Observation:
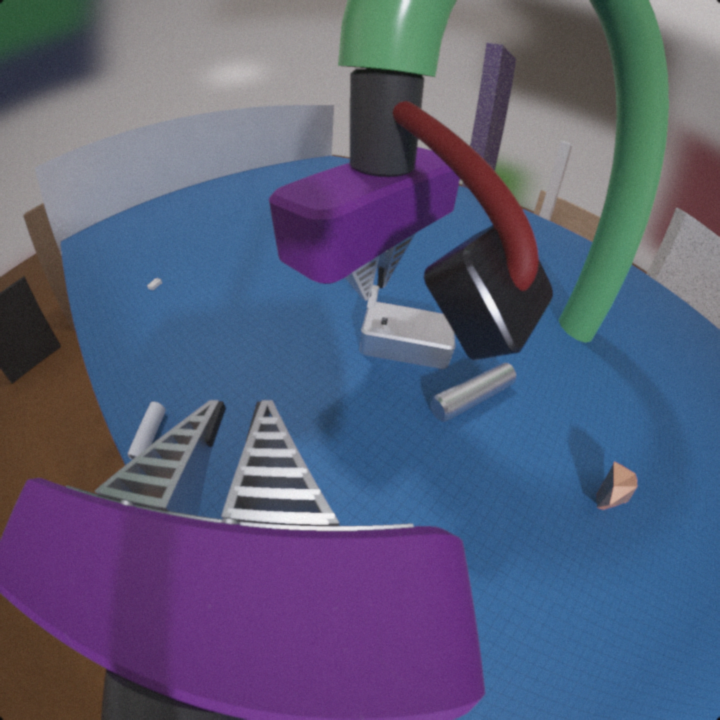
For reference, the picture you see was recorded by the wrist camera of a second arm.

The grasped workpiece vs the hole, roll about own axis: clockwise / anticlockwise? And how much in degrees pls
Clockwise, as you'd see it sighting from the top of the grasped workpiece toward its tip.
Hard to tell from this view: probably between 24° clockwise and 7° anticlockwise. I'd look again from closer, or from another side.
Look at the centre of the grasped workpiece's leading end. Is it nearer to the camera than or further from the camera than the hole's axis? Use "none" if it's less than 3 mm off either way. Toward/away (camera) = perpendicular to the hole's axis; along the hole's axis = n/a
none
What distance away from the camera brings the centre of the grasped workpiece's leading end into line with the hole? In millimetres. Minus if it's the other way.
-0.6
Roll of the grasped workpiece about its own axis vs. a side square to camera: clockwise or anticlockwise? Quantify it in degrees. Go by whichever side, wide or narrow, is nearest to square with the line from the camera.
Hard to tell from this view: probably between 32° clockwise and 1° clockwise. I'd look again from closer, or from another side.
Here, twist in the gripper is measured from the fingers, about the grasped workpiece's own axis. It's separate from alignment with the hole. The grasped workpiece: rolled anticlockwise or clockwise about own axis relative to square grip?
Anticlockwise
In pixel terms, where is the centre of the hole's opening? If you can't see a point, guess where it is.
[384, 321]
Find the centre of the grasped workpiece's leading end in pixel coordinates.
[371, 306]
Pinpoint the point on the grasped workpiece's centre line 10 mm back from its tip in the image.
[373, 295]
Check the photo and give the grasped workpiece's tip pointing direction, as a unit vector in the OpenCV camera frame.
[-0.16, 0.86, 0.48]
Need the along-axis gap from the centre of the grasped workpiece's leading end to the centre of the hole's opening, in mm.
13.1 mm
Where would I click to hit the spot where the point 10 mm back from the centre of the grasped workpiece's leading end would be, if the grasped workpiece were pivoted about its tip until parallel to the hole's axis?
[372, 296]
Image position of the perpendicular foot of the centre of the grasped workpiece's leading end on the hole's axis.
[386, 308]
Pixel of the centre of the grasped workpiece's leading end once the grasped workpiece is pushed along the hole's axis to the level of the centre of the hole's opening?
[370, 318]
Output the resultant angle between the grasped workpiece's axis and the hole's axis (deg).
17°
